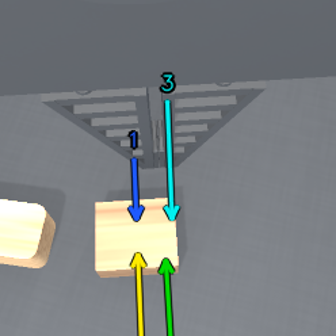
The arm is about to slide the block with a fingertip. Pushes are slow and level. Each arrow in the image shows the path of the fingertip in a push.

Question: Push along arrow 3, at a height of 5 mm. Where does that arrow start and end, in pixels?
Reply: From [167, 101] to [172, 218]

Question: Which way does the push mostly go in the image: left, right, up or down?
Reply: down

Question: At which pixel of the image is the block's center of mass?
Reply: [137, 237]

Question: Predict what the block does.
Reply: It slides, and turns clockwise by about 15° (seen from above).
